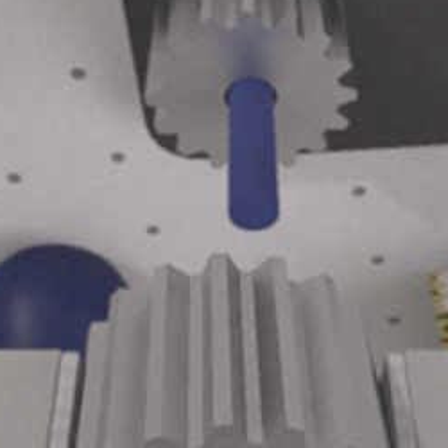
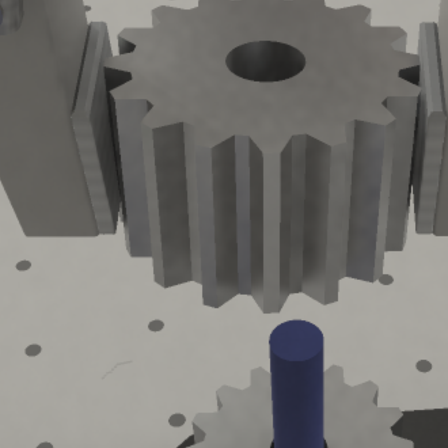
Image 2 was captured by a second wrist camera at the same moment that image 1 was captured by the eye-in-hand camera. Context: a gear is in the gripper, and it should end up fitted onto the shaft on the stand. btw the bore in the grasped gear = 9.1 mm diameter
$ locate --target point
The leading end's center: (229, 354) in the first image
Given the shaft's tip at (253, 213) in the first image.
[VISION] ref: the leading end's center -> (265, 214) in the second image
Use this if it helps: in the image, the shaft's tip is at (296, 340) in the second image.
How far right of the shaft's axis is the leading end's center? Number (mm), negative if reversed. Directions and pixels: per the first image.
-3.5
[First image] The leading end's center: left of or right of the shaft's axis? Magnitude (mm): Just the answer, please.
left, 3.5 mm
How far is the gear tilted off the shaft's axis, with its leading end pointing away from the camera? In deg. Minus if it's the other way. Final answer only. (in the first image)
4
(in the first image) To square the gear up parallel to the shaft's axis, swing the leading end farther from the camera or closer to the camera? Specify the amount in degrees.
closer, 4°
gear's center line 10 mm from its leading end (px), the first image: (232, 426)
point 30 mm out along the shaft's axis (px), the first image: (258, 401)
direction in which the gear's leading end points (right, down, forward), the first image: [-0.03, -0.52, 0.85]
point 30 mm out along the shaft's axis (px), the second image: (292, 178)
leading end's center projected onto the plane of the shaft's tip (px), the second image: (271, 338)
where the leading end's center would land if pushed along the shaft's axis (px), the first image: (230, 212)
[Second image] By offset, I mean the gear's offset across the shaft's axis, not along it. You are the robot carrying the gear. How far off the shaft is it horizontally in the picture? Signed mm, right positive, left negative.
-3.5 mm
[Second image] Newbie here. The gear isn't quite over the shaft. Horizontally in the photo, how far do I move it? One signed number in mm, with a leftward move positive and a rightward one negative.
-3.5 mm
